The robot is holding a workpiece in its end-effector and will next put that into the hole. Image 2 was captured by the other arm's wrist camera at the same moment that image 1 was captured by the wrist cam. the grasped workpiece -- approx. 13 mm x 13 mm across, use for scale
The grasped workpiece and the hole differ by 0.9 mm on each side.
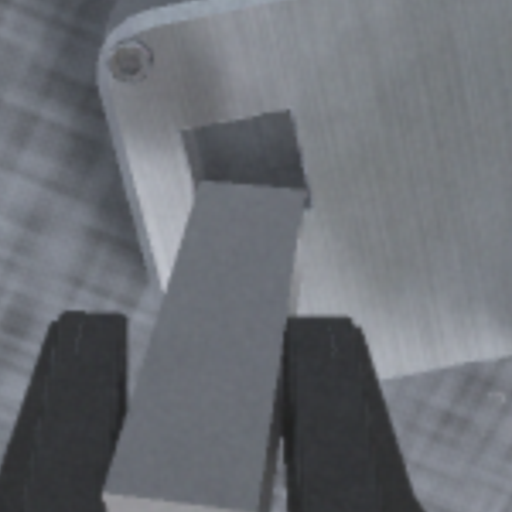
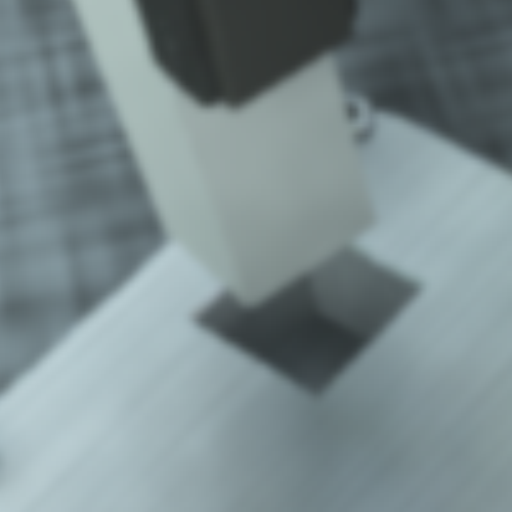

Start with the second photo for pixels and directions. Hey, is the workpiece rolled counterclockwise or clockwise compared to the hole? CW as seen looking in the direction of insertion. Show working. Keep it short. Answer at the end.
Across its tip, its midline runs from [207, 270] to [332, 189]
Matched to the hole, that would run from [218, 277] to [321, 183]
So it's rolled about 13° clockwise
=> clockwise

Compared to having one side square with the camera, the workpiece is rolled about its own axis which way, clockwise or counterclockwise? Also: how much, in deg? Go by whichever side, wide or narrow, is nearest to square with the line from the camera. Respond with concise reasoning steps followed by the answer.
Across its tip, its midline runs from [207, 270] to [332, 189]
Square to the camera, that would run from [196, 253] to [344, 205]
So it's rolled about 22° counterclockwise
=> counterclockwise, 22°

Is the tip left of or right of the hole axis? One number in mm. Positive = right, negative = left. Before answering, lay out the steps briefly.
Tip at [270, 229], hole at [307, 300]
Gap along the axis ≈ 11.3 mm
Pushed straight in, it lands at [290, 316]
Its miss has a component of 20.1 px left
Scale that way ≈ 11.18 px/mm
Offset = 20.1 / 11.18 = 1.8 mm
=> -1.8

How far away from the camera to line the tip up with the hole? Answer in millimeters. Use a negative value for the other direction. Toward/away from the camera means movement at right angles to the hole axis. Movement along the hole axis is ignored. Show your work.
The second photo: tip at [270, 229], hole at [307, 300]
The first photo: tip at [250, 231], hole at [246, 171]
Let g be the gap along the axis, d the offset away from the second photo's camera, and s the offset to the right in the second photo
s ≈ -1.8 mm
In the second photo it looks 6.4 mm out along the axis: 0.66 g + 0.75 d + 0.01 s = 6.4
In the first photo it looks 7.3 mm out along the axis: 0.47 g - 0.43 d - 0.77 s = 7.3
Solving: g = 11.3 mm, d = -1.4 mm
=> 1.4

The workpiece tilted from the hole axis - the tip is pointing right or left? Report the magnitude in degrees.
right, 5°

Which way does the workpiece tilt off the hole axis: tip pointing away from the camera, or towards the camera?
towards

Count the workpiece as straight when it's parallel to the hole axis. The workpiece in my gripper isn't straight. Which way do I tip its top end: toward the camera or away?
Toward the camera.
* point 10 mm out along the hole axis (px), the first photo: [247, 210]
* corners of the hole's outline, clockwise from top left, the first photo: [179, 132], [290, 110], [312, 210], [204, 230]
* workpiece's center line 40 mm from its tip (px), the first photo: [200, 464]
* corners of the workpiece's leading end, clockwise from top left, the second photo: [167, 234], [290, 156], [377, 224], [250, 308]
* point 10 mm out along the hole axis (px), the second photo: [291, 224]
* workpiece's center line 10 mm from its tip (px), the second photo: [239, 135]
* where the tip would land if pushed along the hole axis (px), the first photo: [249, 186]
